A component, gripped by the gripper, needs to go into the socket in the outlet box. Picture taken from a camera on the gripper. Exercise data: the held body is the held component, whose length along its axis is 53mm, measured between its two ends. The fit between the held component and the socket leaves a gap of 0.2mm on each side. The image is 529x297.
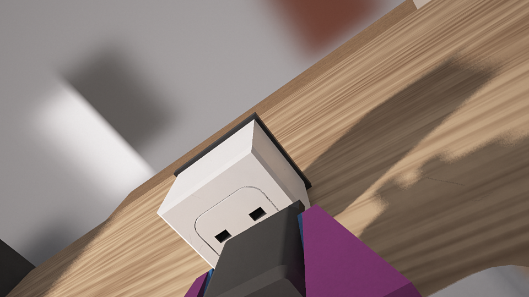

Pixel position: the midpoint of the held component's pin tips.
[276, 216]
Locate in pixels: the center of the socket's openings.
[240, 225]
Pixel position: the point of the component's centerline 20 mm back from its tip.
[270, 245]
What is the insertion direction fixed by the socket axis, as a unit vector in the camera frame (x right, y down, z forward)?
[-0.01, -0.36, 0.93]
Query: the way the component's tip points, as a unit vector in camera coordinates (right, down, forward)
[0.14, -0.35, 0.93]
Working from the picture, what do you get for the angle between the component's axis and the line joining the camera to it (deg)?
33.3
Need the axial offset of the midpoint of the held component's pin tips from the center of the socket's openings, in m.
0.013
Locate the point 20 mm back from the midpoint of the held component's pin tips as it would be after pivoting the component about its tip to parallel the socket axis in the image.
[278, 245]
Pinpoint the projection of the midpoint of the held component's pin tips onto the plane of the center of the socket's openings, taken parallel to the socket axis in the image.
[275, 202]
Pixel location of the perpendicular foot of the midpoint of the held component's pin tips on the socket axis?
[238, 241]
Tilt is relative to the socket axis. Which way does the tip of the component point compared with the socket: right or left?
Right
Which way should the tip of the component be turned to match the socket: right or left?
Left
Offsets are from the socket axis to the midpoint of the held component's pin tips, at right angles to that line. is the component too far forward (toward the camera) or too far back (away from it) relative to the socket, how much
too far forward, 14 mm
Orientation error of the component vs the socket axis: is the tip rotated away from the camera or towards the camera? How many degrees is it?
0.2° away
